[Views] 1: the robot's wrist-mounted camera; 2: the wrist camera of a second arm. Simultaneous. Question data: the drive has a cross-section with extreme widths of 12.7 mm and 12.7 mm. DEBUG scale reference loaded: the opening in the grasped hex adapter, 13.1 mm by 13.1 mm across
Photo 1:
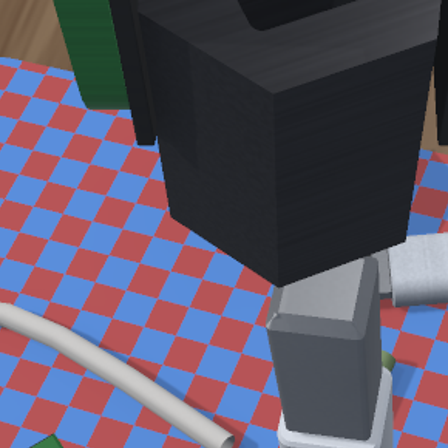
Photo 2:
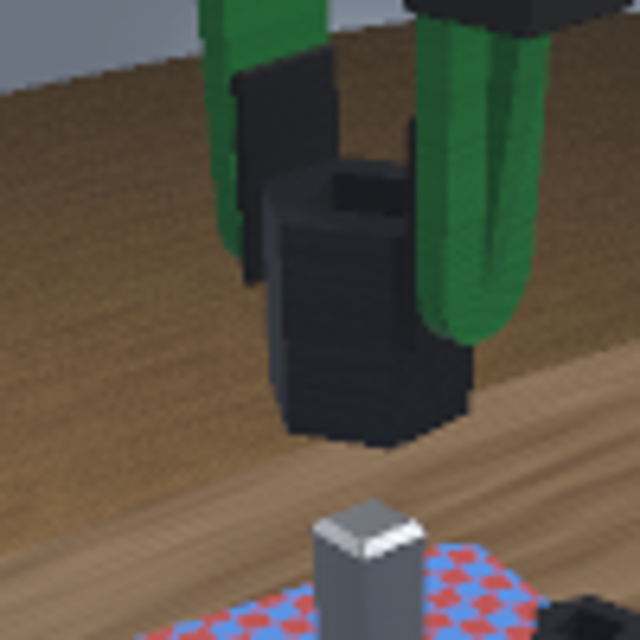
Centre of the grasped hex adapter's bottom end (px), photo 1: [295, 175]
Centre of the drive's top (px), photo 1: [321, 285]
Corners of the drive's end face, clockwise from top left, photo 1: [288, 247], [369, 255], [355, 325], [272, 315]
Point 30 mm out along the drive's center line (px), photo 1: [302, 119]
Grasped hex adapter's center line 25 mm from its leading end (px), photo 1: [295, 11]
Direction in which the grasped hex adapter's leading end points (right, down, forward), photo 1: [0.00, 0.39, 0.92]
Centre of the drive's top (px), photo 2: [368, 520]
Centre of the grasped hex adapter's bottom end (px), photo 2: [368, 397]
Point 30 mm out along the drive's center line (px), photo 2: [363, 330]
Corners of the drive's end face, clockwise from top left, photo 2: [318, 518], [374, 496], [419, 522], [363, 545]
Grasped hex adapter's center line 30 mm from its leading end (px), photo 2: [367, 204]
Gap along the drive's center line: 18 mm
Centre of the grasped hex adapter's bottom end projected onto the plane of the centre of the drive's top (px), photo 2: [371, 510]
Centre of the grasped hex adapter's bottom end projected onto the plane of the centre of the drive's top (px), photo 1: [308, 270]
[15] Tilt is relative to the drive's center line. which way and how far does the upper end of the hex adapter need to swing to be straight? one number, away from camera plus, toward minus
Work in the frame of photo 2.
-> +6°
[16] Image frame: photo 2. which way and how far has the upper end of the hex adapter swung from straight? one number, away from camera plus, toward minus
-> -6°
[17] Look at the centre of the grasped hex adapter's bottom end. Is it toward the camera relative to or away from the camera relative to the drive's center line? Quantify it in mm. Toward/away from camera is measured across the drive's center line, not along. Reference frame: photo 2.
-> Away, 3 mm
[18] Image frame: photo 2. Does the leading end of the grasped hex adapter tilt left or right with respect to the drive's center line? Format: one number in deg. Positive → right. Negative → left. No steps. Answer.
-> -1
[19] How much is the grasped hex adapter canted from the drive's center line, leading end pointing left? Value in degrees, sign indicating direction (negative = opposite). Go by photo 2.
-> 1
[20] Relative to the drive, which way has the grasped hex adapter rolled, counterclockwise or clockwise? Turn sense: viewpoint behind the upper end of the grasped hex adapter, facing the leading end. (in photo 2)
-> Counterclockwise
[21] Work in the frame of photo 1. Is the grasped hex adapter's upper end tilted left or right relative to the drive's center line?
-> Right
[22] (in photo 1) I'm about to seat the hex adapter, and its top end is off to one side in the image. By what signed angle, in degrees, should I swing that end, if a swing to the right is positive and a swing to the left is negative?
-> -4°
